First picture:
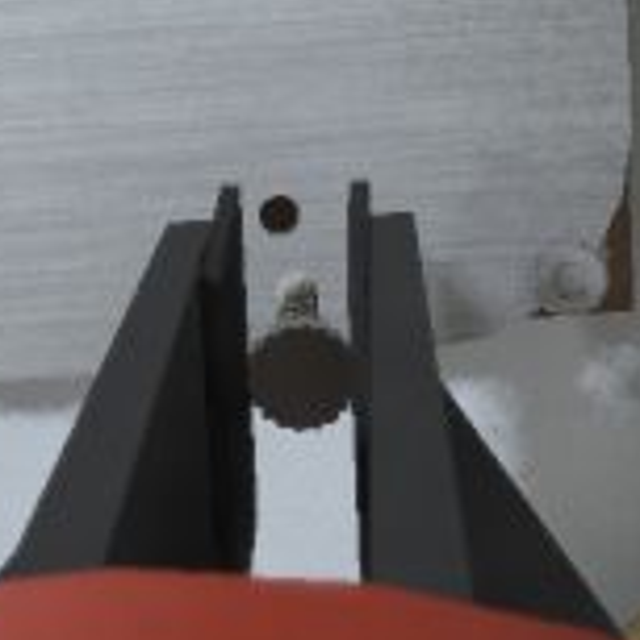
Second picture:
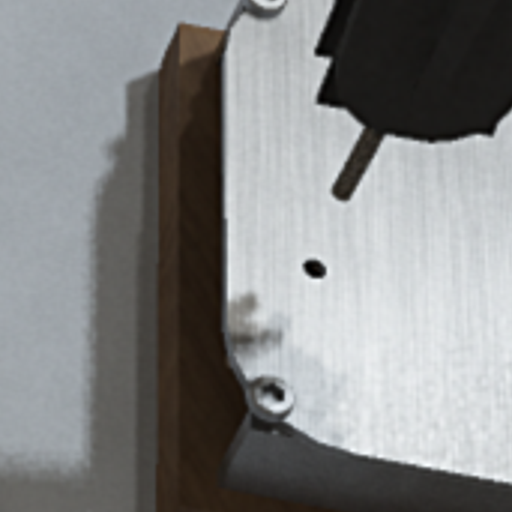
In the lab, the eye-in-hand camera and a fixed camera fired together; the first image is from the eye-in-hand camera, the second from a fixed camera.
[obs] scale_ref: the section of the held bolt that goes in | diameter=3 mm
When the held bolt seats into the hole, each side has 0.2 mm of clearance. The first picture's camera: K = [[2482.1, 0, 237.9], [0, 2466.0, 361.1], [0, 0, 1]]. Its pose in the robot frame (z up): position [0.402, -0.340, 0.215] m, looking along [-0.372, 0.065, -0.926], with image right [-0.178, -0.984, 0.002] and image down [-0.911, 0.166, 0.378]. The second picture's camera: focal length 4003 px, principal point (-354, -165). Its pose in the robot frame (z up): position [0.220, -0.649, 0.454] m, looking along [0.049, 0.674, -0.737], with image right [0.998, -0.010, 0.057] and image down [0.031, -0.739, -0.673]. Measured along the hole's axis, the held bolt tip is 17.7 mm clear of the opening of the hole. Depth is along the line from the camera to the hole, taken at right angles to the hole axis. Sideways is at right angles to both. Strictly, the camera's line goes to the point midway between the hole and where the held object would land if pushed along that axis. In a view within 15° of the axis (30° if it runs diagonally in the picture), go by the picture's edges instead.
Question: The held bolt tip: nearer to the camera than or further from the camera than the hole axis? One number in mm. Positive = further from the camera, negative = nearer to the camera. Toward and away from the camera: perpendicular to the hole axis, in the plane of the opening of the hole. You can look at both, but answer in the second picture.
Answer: -2

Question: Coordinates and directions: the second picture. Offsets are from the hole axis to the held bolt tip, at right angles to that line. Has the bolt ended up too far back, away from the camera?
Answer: No

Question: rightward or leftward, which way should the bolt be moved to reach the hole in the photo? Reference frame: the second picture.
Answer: rightward
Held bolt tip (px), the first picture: (296, 289)
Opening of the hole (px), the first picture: (279, 215)
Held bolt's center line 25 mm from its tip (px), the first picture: (302, 376)
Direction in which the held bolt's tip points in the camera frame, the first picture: [0.01, -0.25, 0.97]
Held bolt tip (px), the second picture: (341, 193)
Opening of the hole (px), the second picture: (314, 268)
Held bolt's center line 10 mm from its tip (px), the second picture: (365, 147)
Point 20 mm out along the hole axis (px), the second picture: (362, 180)
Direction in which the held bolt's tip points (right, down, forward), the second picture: [-0.19, 0.65, 0.73]
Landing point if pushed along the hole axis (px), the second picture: (299, 271)
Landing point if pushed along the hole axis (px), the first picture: (293, 241)
